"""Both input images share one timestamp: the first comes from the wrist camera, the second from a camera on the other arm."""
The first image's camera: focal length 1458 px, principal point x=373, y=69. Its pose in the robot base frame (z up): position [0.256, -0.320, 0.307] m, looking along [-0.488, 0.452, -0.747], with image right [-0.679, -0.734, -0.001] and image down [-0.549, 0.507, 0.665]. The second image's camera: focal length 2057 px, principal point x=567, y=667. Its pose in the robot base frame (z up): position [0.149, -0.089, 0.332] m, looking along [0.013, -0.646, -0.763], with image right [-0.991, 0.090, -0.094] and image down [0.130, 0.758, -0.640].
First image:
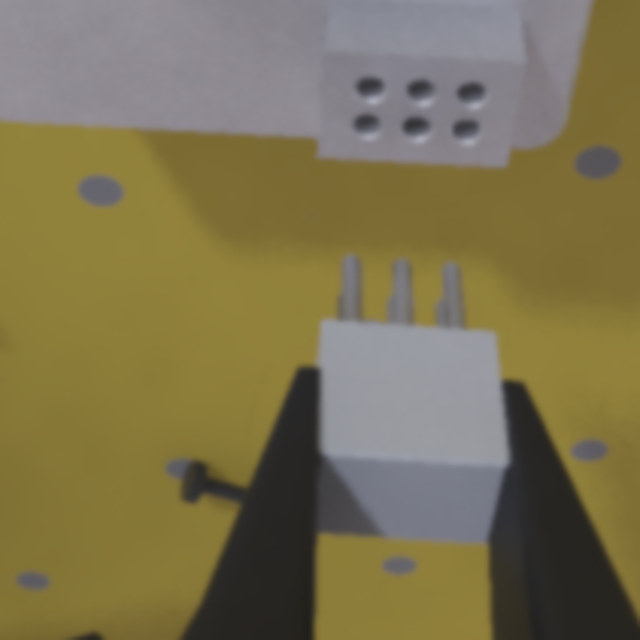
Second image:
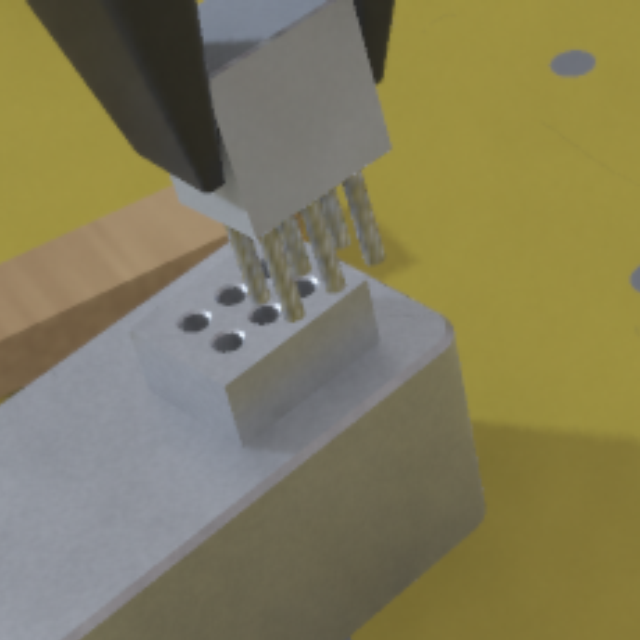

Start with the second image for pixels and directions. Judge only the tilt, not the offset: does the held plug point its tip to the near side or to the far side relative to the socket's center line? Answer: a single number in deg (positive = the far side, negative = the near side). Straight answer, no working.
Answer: -5

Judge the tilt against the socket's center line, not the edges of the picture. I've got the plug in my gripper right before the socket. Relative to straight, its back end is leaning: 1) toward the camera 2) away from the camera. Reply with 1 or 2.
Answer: 2

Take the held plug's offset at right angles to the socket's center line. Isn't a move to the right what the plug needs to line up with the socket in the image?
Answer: No

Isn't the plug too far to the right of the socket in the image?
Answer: Yes

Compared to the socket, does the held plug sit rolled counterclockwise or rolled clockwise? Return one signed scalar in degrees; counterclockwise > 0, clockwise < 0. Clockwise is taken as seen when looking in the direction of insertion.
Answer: -2

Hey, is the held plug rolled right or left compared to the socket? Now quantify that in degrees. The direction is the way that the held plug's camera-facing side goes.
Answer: left, 2 degrees

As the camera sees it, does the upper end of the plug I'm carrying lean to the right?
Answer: No

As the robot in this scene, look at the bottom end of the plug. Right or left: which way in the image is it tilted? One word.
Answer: right

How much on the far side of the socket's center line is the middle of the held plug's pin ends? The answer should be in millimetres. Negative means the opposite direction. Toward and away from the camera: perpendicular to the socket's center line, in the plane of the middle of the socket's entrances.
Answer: -12.4

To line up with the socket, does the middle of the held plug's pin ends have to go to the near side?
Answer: no
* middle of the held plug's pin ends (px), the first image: x=398, y=284
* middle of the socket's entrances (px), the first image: x=418, y=111
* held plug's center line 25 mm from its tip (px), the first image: x=406, y=483
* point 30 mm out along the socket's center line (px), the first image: x=426, y=351
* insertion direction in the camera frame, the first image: [0.00, -0.67, 0.75]
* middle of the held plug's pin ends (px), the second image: x=318, y=279
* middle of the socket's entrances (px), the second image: x=247, y=303
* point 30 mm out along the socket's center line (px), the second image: x=177, y=46
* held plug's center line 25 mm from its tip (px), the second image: x=243, y=38
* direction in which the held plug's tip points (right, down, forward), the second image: [0.17, 0.69, 0.70]
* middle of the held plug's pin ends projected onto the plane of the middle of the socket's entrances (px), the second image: x=338, y=364
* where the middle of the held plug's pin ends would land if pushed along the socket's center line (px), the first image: x=397, y=207

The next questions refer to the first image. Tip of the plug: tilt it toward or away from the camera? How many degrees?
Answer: Toward, 6°

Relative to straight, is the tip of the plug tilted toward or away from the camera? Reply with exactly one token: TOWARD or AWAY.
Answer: AWAY

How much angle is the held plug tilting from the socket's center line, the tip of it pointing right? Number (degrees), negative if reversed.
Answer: -1
